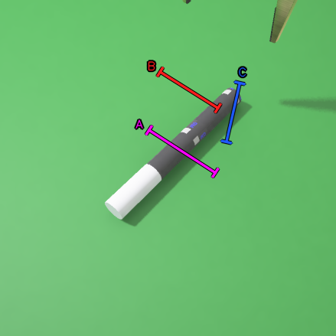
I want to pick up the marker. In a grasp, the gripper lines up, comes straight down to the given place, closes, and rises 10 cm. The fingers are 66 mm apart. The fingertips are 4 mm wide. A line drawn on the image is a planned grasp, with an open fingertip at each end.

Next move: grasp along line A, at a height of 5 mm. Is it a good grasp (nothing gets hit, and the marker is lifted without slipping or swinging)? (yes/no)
yes
